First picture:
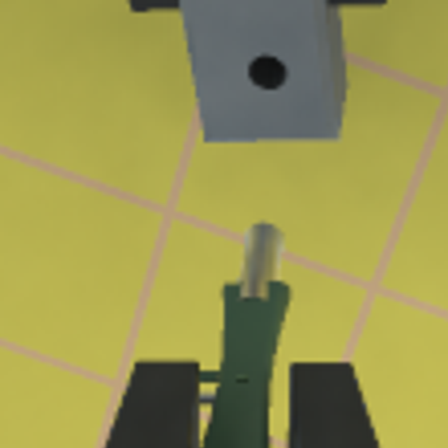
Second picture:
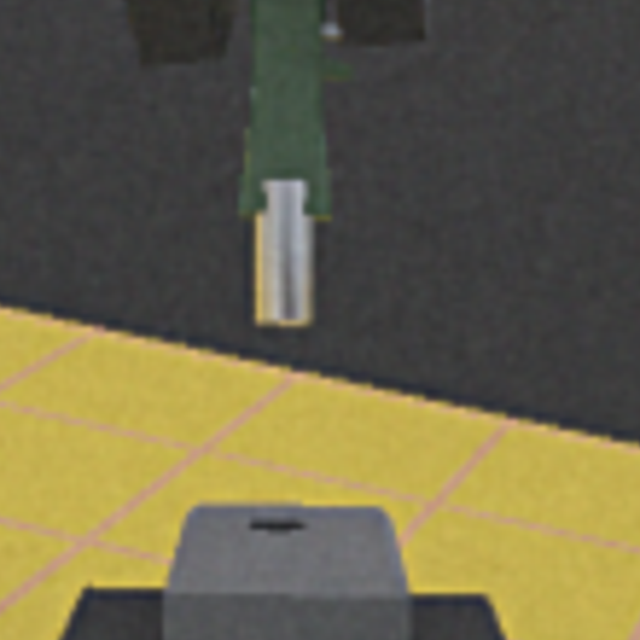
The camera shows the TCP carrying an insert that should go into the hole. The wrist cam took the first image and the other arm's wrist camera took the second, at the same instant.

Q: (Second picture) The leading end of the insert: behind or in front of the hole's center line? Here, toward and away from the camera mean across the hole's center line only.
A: behind
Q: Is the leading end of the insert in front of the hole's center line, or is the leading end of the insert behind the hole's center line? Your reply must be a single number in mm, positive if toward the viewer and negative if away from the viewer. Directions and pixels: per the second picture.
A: -15.3
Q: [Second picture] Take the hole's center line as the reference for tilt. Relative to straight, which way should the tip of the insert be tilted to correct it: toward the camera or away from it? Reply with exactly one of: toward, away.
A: away
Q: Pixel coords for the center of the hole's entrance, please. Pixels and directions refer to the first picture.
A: (267, 72)
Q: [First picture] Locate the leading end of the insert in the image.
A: (264, 235)
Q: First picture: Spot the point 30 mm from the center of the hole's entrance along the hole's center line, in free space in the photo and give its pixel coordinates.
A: (236, 203)
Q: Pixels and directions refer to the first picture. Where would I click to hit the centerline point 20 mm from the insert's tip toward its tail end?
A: (249, 350)
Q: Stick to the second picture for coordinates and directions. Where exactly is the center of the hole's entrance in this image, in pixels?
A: (276, 525)
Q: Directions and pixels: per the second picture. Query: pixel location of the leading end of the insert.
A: (283, 322)
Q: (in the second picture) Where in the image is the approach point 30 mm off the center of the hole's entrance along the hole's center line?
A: (283, 187)
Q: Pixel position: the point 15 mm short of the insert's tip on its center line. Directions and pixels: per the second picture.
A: (285, 164)
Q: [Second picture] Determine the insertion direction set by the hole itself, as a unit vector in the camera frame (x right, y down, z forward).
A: [-0.04, 0.98, 0.21]
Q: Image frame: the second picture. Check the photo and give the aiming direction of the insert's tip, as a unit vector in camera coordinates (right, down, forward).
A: [-0.02, 1.00, 0.05]
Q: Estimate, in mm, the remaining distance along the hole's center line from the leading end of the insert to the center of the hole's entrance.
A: 16.9 mm
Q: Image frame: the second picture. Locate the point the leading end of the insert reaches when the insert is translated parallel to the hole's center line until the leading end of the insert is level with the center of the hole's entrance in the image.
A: (279, 496)
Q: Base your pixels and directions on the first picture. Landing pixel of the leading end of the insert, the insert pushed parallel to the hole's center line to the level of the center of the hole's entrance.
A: (279, 163)
